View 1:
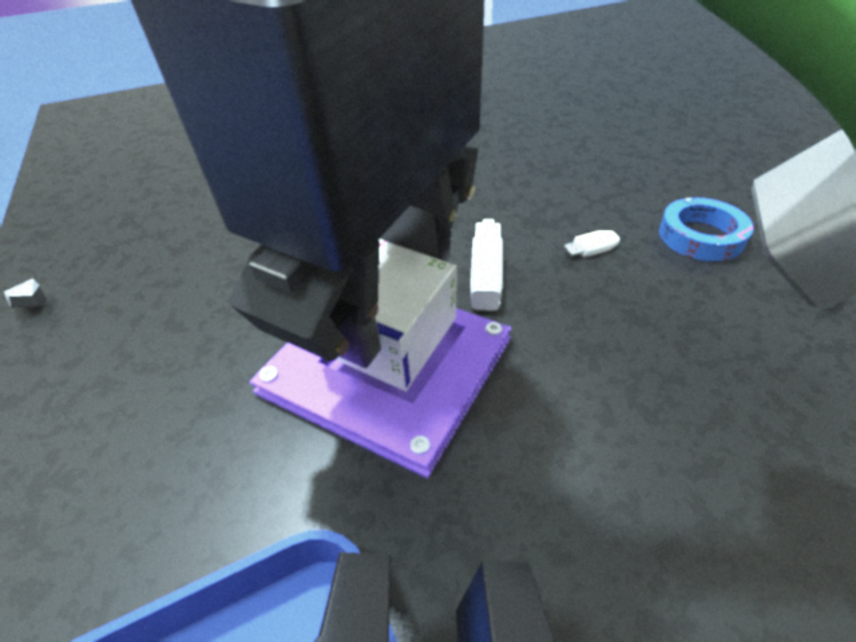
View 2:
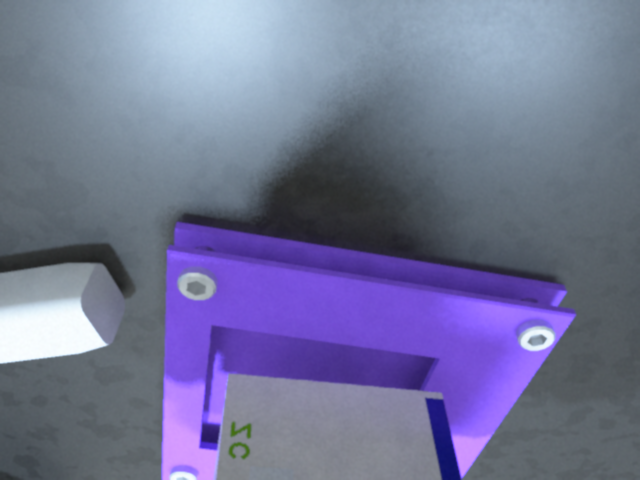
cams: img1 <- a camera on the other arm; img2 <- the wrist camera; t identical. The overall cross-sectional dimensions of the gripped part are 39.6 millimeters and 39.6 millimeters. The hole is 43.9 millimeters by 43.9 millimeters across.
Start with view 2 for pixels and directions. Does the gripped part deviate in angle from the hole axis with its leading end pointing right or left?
Left
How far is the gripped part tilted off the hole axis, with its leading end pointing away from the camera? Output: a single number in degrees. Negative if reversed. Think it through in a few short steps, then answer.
If it were straight, the gripped part would be seen about 59° from end-on
It's seen about 58° from end-on
Its rear end leans 59 - 58 = 1° towards the camera, so its leading end points away from the camera
=> +1
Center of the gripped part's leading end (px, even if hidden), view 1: [388, 334]
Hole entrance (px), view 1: [393, 343]
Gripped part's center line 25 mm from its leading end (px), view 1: [381, 289]
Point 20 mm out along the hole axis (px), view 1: [388, 308]
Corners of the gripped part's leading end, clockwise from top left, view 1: [373, 288], [454, 318], [405, 390], [319, 351]
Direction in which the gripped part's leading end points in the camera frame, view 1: [0.04, 0.66, 0.75]
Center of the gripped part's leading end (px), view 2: [317, 441]
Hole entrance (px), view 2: [308, 407]
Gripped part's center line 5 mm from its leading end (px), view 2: [318, 464]
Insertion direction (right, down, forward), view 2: [0.03, -0.65, 0.76]
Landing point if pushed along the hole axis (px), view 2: [319, 409]
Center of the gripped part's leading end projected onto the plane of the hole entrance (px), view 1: [390, 347]
